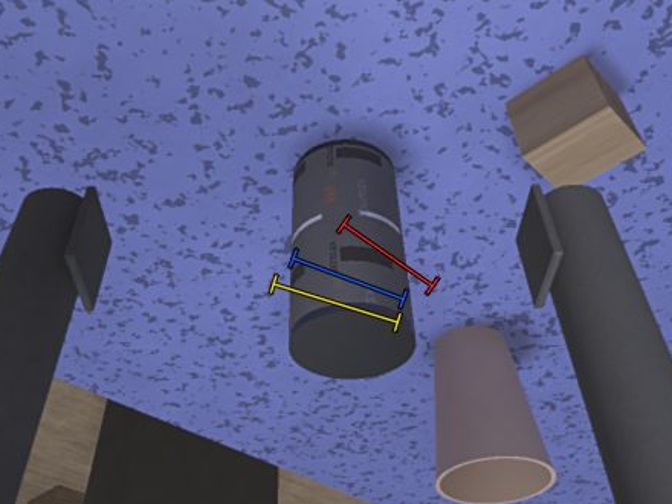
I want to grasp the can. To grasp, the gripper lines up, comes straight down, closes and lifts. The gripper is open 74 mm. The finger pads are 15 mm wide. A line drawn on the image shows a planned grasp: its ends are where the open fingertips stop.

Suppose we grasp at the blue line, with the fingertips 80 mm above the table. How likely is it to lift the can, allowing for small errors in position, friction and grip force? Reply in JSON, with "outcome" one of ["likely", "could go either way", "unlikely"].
{"outcome": "likely"}
